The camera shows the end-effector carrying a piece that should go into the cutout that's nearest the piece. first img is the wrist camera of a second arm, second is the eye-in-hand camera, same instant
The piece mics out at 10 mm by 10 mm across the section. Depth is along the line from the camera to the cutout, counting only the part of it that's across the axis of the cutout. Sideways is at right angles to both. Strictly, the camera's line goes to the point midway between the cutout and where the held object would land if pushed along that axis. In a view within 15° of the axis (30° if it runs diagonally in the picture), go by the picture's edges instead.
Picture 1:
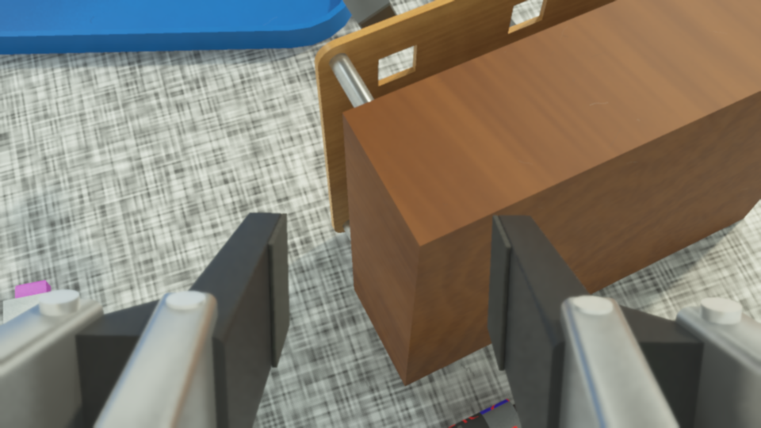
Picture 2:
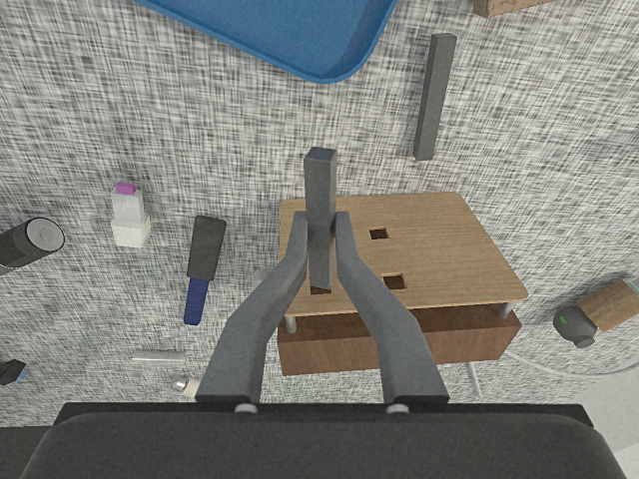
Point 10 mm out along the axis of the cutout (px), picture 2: [320, 272]
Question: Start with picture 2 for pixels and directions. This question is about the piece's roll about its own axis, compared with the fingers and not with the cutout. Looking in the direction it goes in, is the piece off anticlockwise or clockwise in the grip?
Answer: clockwise
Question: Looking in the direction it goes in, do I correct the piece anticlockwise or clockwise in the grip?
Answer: anticlockwise
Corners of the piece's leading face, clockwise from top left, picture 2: [315, 272], [333, 276], [328, 289], [310, 285]
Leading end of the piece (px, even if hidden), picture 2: [322, 280]
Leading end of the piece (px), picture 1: [380, 24]
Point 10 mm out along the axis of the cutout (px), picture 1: [376, 33]
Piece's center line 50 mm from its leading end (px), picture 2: [321, 198]
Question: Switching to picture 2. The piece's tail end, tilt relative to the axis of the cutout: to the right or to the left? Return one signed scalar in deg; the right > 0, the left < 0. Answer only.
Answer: 0
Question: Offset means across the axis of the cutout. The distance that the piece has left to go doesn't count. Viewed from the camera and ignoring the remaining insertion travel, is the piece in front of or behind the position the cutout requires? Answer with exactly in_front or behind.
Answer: in_front
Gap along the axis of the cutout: 9 mm
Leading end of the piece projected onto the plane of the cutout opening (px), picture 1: [396, 48]
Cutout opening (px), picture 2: [320, 285]
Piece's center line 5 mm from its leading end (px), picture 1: [372, 10]
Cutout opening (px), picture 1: [393, 60]
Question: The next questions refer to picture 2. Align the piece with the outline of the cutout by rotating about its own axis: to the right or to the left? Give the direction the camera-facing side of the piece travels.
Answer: Right
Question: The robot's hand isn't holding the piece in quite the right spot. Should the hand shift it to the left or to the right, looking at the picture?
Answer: It should shift it to the left.
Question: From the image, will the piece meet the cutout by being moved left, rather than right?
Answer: Yes
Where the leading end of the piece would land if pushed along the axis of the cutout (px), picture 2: [322, 292]
